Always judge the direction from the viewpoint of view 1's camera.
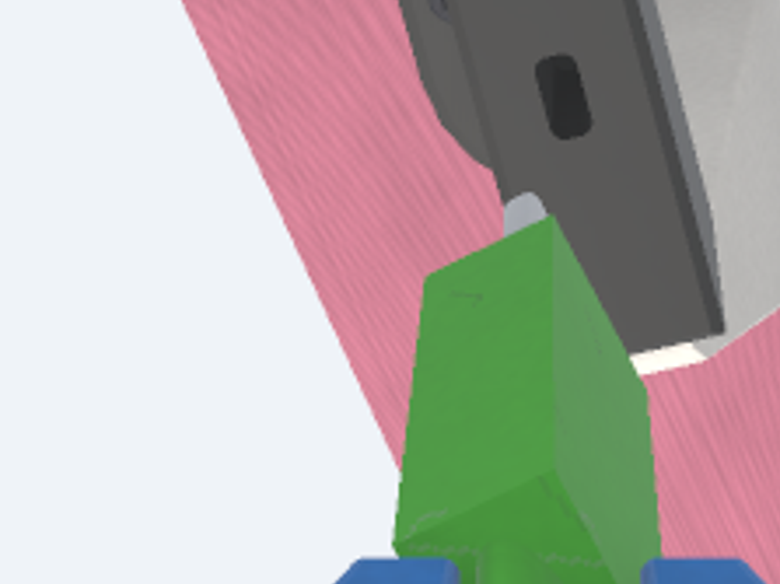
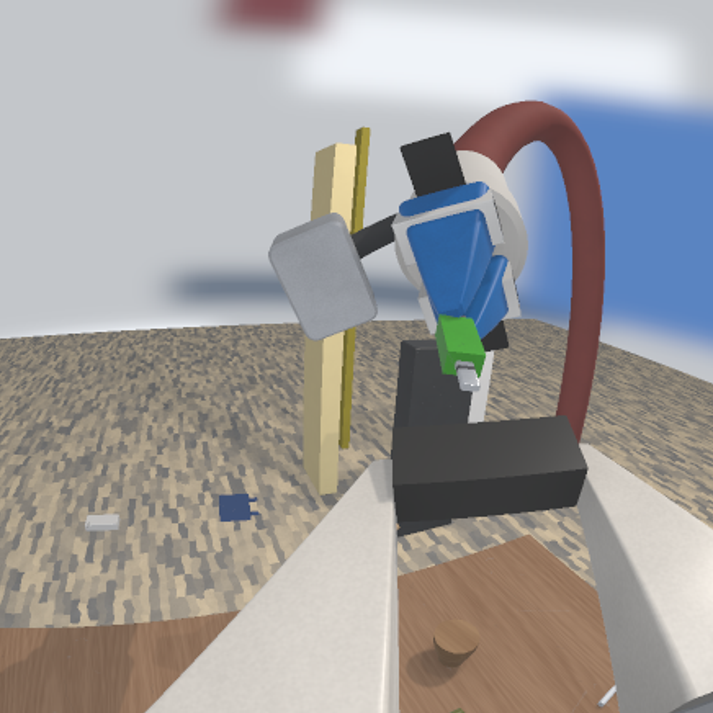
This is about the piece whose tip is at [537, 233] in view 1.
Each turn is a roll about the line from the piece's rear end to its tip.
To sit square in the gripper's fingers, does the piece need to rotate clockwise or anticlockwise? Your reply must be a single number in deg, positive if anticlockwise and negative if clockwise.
-27
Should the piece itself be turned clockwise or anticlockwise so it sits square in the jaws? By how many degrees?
clockwise, 27 degrees
